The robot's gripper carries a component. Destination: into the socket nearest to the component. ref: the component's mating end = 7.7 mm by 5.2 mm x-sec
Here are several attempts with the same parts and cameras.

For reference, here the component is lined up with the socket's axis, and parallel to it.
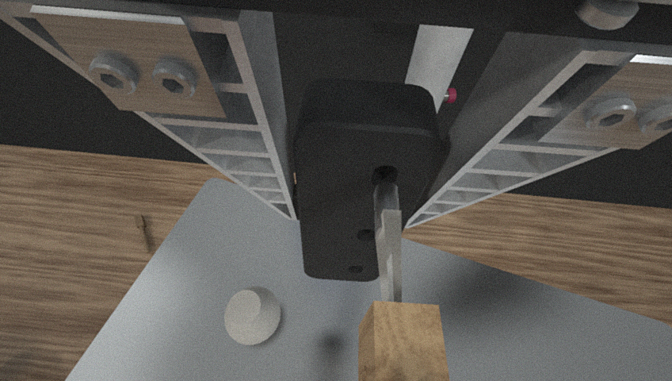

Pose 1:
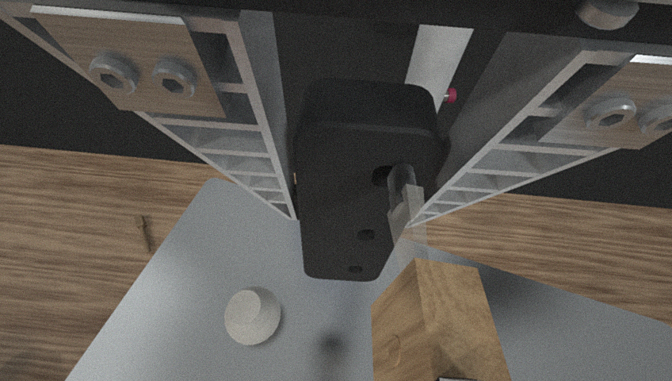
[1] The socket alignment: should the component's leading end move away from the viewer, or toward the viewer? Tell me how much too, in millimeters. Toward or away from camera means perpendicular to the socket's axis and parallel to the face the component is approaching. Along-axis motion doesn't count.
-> away, 1.9 mm
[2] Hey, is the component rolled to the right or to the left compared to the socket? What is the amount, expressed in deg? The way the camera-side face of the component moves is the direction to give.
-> right, 10 deg
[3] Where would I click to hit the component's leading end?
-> (400, 173)
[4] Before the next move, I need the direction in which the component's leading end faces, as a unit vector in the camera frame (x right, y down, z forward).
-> [0.04, -0.74, 0.67]

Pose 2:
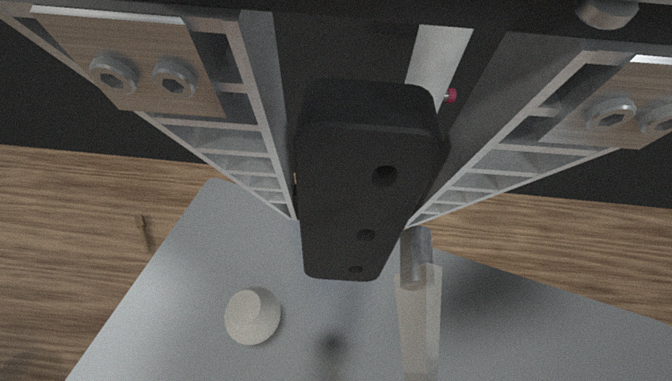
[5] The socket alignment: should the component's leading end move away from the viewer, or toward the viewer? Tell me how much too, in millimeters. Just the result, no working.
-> toward, 1.4 mm
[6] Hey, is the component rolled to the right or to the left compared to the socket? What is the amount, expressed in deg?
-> right, 22 deg
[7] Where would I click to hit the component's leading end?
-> (415, 232)
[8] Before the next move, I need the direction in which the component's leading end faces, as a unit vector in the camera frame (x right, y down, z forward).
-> [0.11, -0.84, 0.54]

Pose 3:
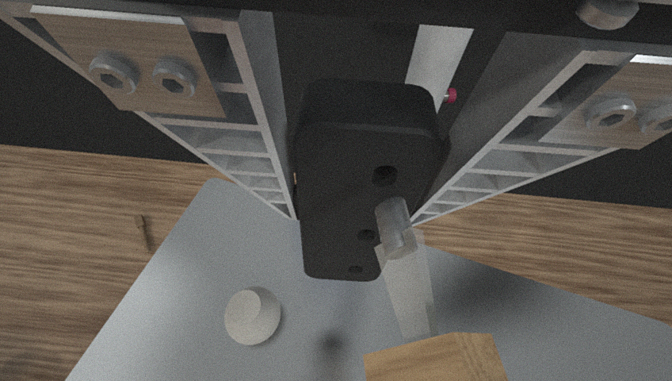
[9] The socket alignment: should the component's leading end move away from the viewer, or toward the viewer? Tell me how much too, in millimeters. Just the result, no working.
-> away, 1.2 mm
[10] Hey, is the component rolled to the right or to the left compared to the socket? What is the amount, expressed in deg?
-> right, 33 deg
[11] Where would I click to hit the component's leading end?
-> (389, 204)
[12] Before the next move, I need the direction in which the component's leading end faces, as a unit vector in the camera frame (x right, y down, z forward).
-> [-0.10, -0.81, 0.57]

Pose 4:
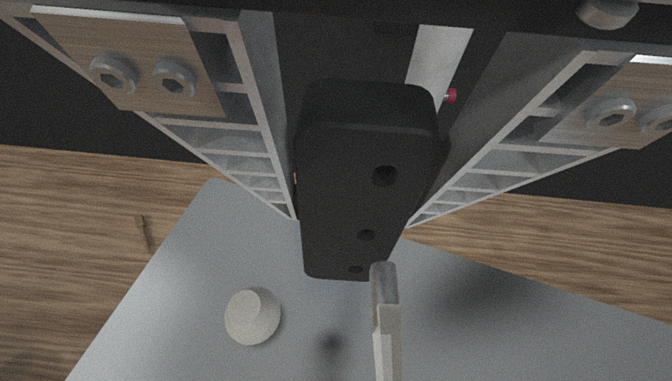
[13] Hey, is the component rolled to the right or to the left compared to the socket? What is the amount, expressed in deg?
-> left, 2 deg
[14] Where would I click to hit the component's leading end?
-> (382, 268)
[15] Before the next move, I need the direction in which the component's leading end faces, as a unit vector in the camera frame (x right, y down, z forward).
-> [0.04, -0.80, 0.60]

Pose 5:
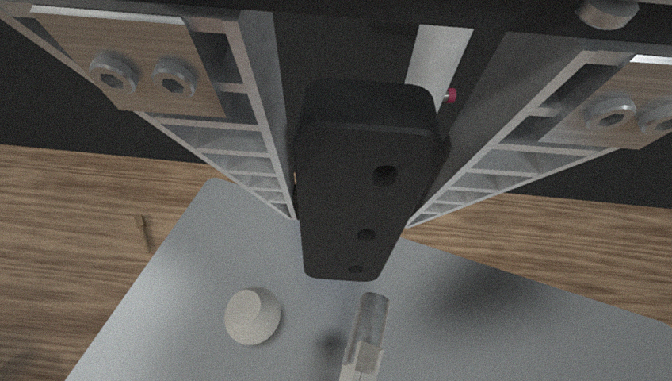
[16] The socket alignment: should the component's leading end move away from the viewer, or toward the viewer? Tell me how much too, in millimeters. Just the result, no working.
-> away, 1.6 mm
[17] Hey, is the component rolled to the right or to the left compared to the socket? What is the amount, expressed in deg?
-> right, 9 deg
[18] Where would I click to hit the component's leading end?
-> (374, 299)
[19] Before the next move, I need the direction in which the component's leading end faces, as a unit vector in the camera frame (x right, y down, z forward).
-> [0.30, -0.76, 0.58]

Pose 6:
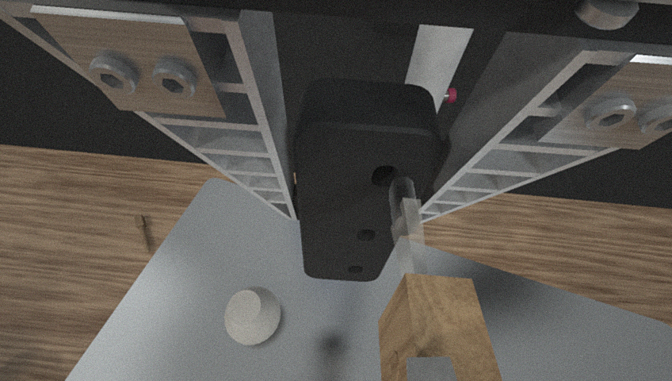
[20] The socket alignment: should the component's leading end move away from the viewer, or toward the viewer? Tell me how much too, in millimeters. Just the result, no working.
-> toward, 0.7 mm
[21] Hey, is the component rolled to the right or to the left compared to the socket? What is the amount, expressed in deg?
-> right, 2 deg
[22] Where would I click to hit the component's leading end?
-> (400, 187)
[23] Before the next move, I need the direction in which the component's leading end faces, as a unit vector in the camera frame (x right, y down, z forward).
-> [0.04, -0.72, 0.69]
